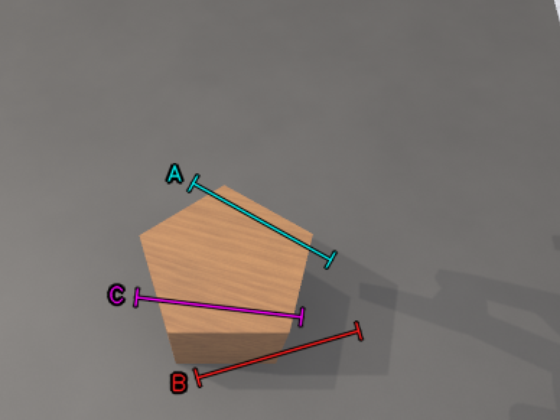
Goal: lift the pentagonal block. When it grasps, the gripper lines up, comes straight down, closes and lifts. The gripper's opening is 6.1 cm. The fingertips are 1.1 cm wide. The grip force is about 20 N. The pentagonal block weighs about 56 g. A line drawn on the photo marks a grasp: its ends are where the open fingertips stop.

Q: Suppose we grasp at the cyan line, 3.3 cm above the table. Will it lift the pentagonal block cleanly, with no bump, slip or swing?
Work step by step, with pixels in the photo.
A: Open fingertips: (193, 183) and (330, 260)
Way in: clear.
The fingers overlap it by 0.3 cm from their tips.
Width at the pads: 4.3 cm
Once gripped, the pads press on it about 20° from head-on.
Weight: about 56 g
Center of mass: (225, 281), 2.3 cm horizontally from the middle of where it's gripped
The pads can hold that.
Answer: Yes.
